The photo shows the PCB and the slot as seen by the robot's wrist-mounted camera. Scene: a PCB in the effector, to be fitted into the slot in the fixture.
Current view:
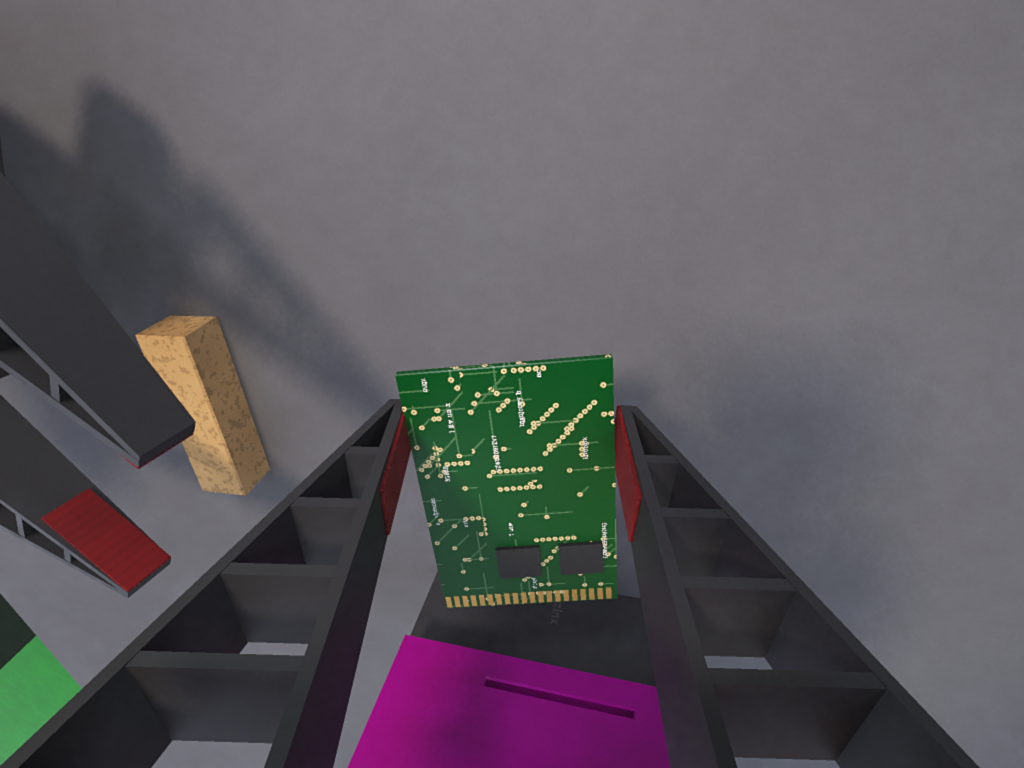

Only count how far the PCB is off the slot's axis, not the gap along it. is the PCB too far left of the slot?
yes
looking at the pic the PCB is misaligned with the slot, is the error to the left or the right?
to the left
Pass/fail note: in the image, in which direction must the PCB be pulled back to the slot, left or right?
Right
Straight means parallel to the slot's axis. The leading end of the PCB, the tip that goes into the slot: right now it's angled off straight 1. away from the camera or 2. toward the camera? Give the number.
2
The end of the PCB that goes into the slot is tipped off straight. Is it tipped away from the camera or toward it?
toward
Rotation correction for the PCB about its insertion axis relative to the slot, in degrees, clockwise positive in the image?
+11.9
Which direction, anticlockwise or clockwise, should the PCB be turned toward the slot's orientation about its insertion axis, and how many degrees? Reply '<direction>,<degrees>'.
clockwise,11.9
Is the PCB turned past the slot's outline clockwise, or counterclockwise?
counterclockwise
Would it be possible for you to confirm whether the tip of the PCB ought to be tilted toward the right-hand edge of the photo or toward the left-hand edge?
It ought to be tilted toward the left-hand edge.
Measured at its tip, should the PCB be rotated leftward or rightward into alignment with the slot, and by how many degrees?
Leftward, 6.1°
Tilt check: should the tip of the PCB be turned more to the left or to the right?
left
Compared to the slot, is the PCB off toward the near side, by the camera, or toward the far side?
Toward the near side, 1 mm.
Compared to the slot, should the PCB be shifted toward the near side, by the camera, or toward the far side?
Toward the far side, 1 mm.
